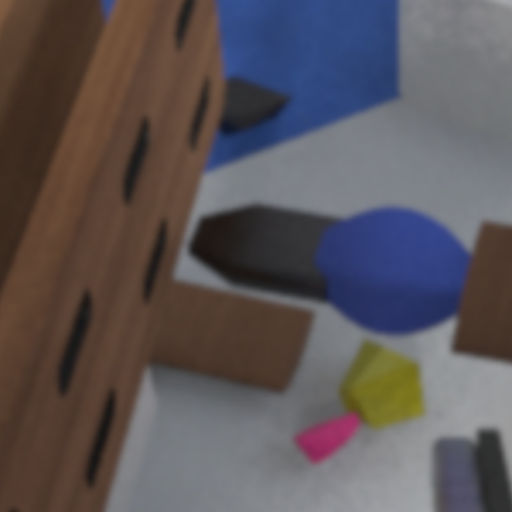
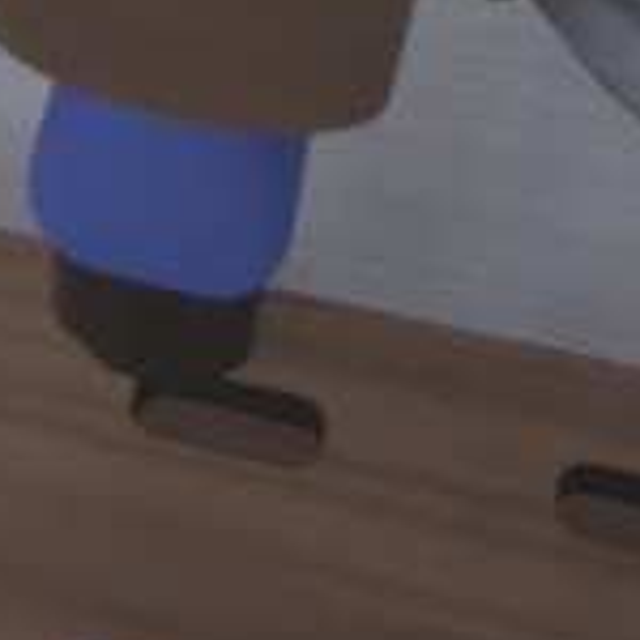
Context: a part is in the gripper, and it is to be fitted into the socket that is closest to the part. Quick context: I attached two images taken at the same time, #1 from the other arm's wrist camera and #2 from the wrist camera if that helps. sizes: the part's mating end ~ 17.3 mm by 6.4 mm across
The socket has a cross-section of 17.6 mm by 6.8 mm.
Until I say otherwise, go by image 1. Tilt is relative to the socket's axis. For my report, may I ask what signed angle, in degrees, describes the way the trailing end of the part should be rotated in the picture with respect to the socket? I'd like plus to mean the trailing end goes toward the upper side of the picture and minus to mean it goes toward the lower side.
+5°
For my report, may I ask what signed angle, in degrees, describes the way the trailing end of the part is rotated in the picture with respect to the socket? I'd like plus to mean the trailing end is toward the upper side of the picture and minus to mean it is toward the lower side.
-5°
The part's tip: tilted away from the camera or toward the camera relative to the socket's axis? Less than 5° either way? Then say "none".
none
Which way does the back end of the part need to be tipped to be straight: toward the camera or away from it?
The back end needs to be tipped away from the camera.
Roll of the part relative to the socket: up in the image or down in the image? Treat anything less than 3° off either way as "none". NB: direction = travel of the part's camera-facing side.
none
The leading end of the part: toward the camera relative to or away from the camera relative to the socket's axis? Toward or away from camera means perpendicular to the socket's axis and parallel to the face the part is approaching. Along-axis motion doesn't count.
away
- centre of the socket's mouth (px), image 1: (155, 260)
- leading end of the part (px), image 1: (194, 235)
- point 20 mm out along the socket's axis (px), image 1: (270, 271)
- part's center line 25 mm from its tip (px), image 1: (333, 260)
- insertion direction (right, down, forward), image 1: [-0.99, -0.10, 0.07]
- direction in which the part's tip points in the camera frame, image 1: [-0.98, -0.18, 0.13]
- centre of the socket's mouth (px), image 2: (227, 416)
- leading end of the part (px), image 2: (149, 365)
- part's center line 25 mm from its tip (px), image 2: (163, 224)
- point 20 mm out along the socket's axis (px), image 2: (221, 306)
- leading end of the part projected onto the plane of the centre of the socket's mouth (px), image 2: (152, 393)
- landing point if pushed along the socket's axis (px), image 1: (165, 232)
